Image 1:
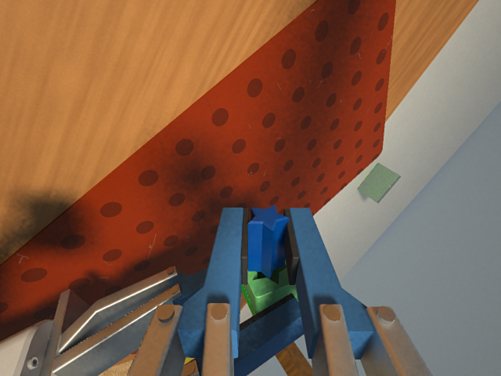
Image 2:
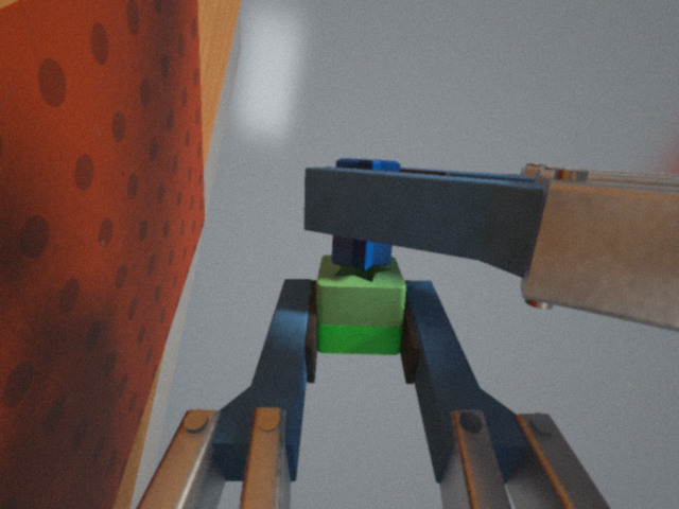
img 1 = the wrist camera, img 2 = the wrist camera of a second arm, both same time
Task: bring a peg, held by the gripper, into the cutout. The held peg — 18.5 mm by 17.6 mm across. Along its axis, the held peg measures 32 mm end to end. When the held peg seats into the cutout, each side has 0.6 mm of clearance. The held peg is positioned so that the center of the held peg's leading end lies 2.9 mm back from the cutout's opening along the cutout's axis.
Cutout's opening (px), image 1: (268, 268)
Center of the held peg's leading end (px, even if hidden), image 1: (265, 264)
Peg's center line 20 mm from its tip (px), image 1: (266, 235)
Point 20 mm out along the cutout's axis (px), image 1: (267, 238)
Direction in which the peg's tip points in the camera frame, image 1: [0.00, 0.85, 0.53]
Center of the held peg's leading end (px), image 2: (359, 262)
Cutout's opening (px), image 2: (359, 268)
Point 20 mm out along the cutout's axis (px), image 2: (362, 208)
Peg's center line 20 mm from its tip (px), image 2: (364, 199)
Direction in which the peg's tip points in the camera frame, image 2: [-0.05, 0.95, 0.30]
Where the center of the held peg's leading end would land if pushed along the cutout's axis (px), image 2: (359, 271)
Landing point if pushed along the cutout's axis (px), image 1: (265, 268)
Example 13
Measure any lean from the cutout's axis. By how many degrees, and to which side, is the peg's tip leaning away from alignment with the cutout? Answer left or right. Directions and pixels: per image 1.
3 degrees, left
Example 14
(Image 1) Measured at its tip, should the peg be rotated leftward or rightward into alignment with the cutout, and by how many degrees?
Rightward, 3°
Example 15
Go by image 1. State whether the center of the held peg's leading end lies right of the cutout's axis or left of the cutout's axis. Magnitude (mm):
1.7 mm left
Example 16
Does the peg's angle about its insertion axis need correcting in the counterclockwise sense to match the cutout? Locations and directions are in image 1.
Yes.
